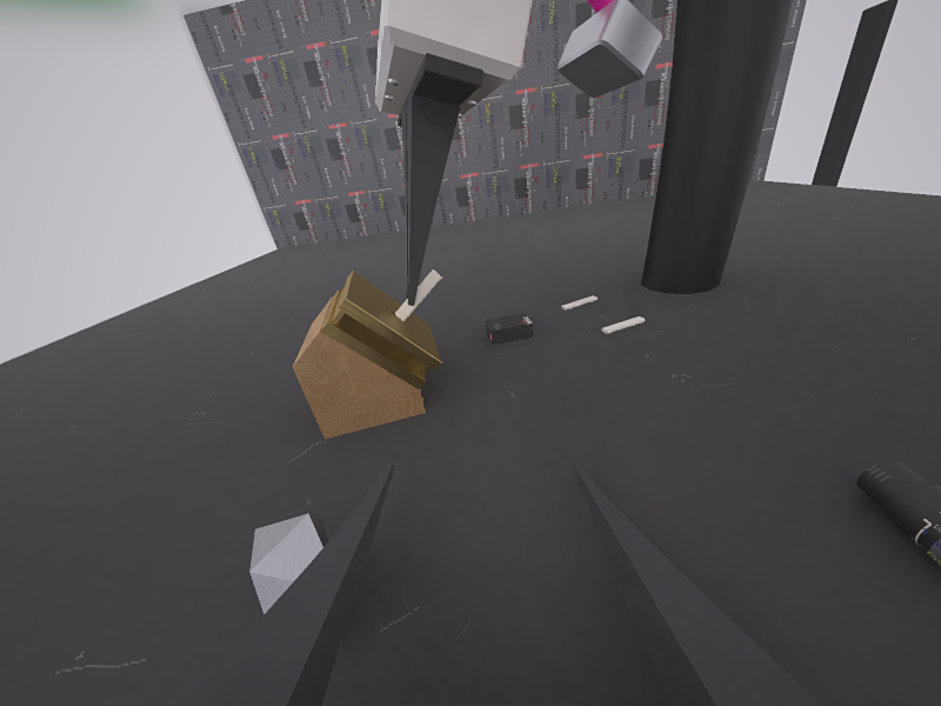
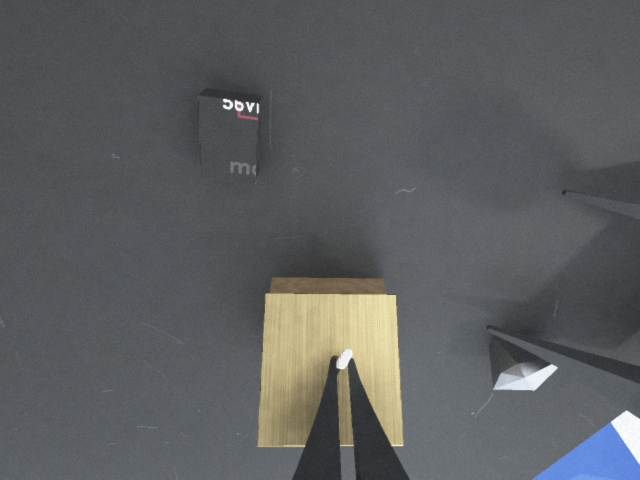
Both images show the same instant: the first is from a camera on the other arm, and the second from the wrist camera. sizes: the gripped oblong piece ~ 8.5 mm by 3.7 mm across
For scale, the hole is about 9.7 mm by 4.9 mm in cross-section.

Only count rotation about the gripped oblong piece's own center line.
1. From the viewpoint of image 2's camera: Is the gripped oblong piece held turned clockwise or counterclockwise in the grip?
Clockwise

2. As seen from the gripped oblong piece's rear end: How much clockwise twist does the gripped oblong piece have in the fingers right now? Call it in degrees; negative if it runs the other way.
+29
